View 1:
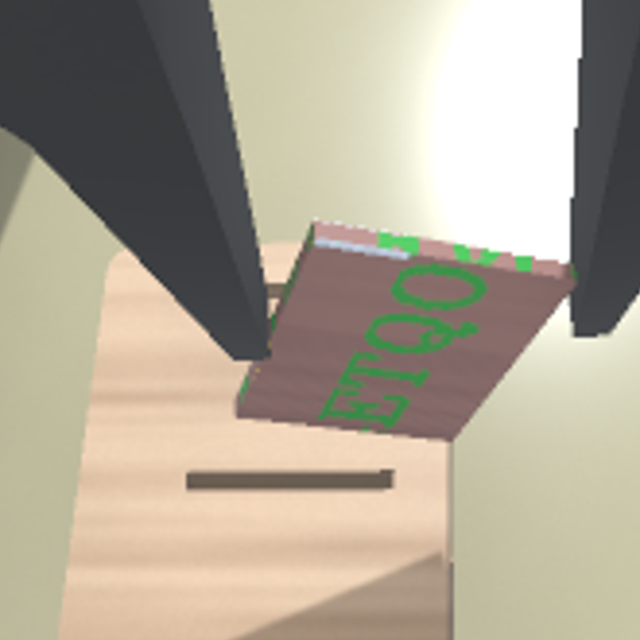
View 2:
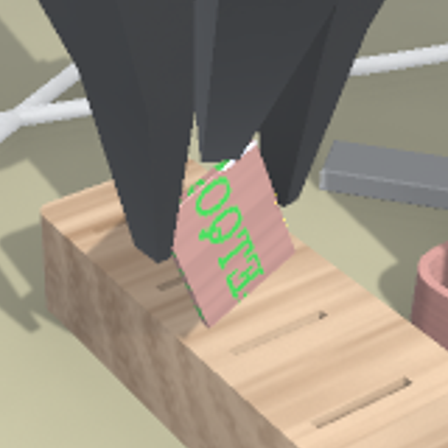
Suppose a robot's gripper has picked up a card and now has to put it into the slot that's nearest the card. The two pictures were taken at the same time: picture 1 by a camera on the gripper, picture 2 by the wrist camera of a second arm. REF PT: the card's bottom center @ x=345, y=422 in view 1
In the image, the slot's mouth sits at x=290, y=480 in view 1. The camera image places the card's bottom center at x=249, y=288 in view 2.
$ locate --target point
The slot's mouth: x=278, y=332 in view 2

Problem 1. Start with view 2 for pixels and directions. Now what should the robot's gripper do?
Swing the card's top 16.7° to the right and 13.7° away from the viewer, pivoting on its bottom. Roll it 3.9° clockwise, as seen from its top. Move the card 0.64 cm to the right and 0.47 cm away from the viewer. Then slide it straight in.
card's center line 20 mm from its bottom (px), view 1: x=405, y=324
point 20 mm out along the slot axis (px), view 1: x=264, y=392
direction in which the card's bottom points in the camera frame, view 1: [-0.34, 0.39, 0.86]
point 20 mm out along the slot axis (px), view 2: x=284, y=254
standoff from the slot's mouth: 1.44 cm
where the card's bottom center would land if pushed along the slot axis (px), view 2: x=247, y=344
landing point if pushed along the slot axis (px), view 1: x=357, y=483
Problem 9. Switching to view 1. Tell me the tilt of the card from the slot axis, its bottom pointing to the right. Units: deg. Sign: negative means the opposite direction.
-20.7
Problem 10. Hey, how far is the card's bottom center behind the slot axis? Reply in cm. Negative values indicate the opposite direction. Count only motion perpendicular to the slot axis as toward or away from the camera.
-0.23
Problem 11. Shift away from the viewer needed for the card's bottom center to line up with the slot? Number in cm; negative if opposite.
0.23
